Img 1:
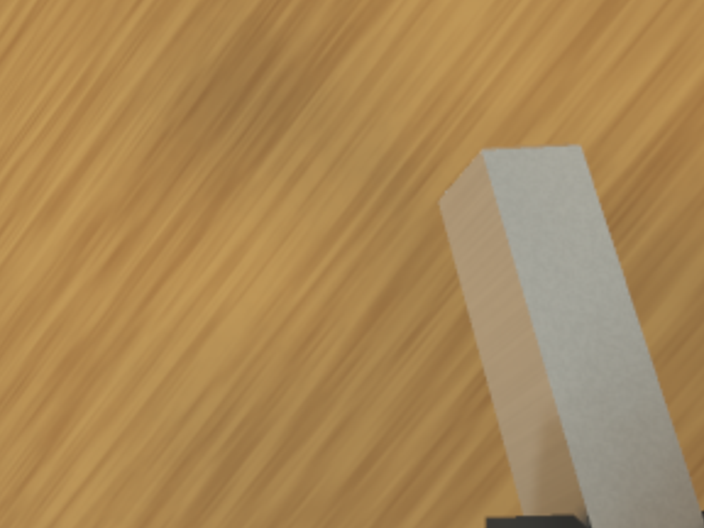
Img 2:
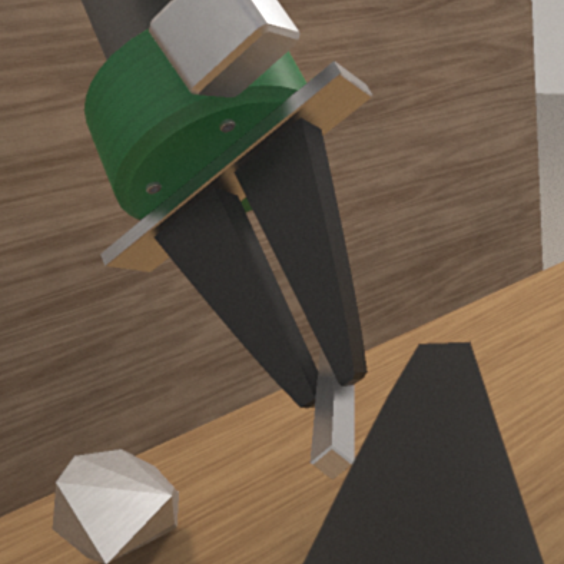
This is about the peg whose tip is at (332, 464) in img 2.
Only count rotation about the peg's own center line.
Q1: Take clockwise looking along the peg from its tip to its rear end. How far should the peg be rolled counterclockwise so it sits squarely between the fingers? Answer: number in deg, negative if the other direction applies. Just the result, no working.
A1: -6
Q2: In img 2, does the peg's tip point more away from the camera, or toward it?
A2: toward
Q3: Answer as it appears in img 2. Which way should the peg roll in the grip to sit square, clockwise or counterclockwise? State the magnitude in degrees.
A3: clockwise, 6 degrees
